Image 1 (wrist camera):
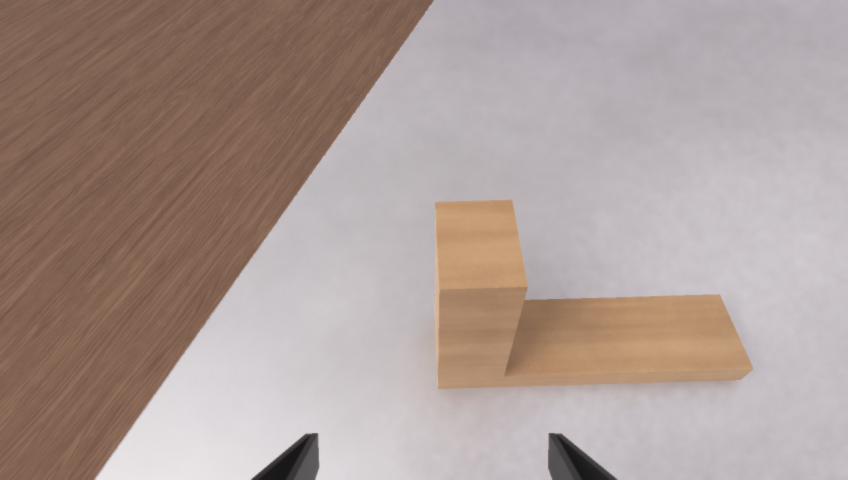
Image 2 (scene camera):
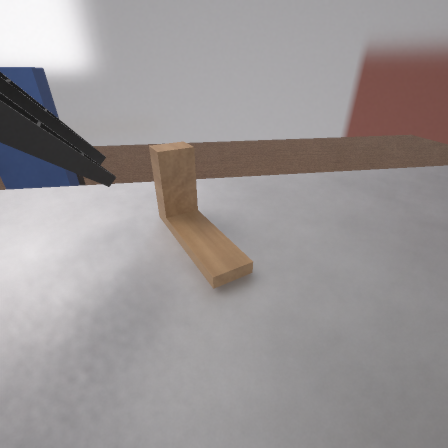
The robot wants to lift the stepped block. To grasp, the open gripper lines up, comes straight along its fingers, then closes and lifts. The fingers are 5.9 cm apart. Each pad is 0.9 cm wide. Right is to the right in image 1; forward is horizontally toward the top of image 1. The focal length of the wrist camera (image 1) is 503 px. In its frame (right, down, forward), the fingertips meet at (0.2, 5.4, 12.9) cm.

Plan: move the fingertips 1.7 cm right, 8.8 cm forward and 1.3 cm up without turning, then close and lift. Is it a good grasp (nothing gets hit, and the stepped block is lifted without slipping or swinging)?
No.

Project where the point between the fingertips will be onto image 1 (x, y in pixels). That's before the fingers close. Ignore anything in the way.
(478, 173)

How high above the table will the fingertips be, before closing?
6.8 cm
